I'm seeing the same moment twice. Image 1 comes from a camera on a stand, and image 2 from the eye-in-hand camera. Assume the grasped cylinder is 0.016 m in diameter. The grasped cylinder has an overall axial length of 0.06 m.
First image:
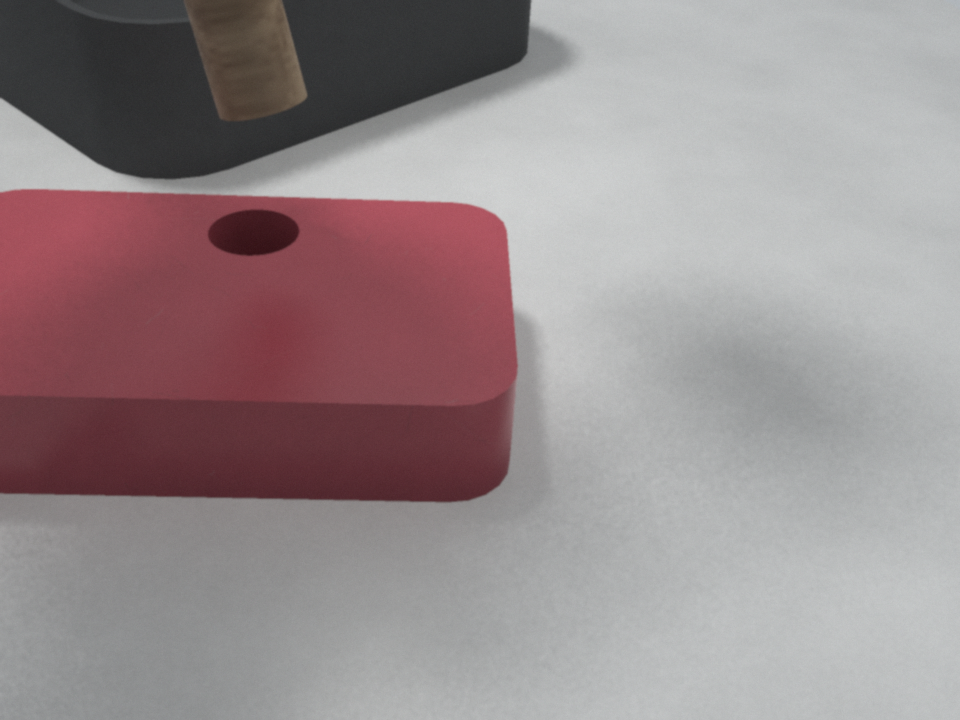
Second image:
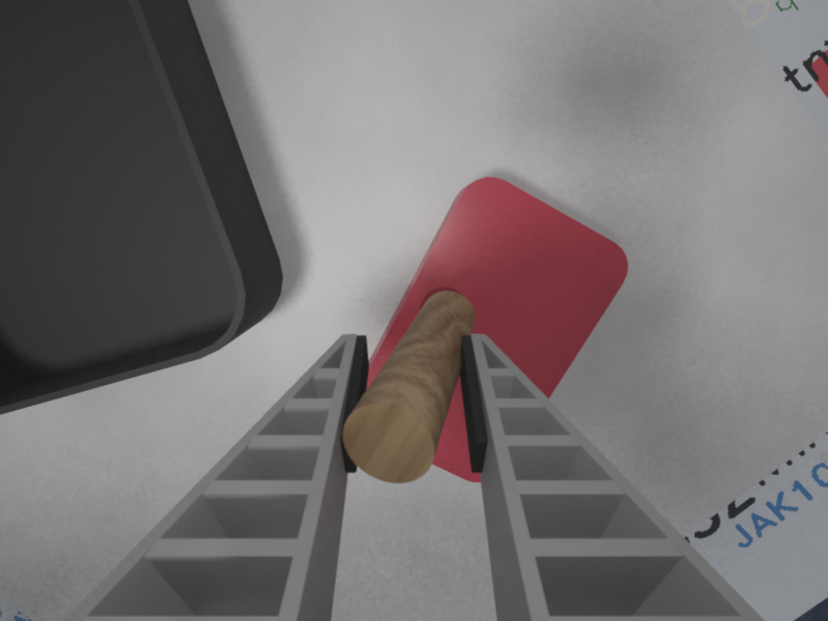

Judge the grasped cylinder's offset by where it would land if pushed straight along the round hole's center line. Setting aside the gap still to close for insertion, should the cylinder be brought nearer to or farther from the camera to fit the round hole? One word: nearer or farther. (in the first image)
nearer
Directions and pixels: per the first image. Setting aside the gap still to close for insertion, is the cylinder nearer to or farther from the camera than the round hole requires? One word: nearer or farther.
farther
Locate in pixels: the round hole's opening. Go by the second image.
(444, 310)
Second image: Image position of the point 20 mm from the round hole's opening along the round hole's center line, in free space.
(448, 324)
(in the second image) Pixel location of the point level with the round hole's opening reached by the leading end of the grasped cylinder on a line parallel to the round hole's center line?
(442, 300)
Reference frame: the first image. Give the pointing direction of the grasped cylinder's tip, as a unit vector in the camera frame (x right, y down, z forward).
[0.19, 0.86, 0.46]
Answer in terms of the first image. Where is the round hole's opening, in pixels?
(253, 231)
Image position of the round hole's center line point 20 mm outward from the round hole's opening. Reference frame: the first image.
(246, 135)
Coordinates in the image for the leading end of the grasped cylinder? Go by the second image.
(448, 316)
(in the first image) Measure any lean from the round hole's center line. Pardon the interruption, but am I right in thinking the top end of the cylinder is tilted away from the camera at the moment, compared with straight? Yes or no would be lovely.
Yes
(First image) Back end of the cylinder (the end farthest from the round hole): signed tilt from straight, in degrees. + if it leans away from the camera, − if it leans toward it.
11°
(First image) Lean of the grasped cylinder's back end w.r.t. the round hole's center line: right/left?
Left
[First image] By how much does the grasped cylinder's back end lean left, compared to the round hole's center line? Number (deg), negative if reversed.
+12
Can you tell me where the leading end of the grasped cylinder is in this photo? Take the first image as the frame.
(263, 105)
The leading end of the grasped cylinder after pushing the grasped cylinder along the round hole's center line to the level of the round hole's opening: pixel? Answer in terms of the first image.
(271, 226)
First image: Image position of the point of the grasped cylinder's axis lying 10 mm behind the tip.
(247, 50)
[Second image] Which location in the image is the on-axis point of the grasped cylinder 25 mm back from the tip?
(430, 354)
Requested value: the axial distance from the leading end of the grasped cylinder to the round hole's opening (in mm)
25.0
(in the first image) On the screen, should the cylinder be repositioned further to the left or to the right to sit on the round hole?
It should be repositioned further to the left.
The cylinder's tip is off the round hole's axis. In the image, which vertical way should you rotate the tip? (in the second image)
Down
